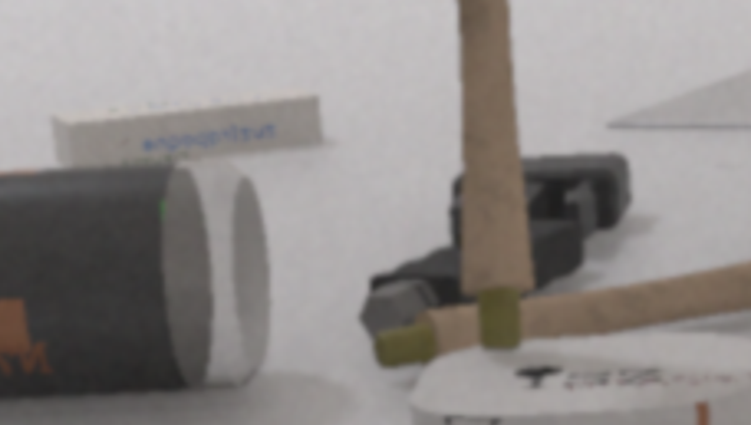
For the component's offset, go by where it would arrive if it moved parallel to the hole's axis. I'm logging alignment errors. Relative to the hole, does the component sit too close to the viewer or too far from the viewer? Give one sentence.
It sits too far from the viewer.
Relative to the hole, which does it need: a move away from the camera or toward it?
toward
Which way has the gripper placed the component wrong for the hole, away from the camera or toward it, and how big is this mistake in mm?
Away from the camera, 9 mm.
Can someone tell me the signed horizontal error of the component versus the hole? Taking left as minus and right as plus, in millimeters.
-4 mm
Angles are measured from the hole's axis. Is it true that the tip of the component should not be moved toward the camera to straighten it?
Yes
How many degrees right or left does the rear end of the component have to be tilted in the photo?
2° left.
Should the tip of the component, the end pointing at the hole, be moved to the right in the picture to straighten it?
Yes
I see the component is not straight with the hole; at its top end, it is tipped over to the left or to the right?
It is tipped to the right.
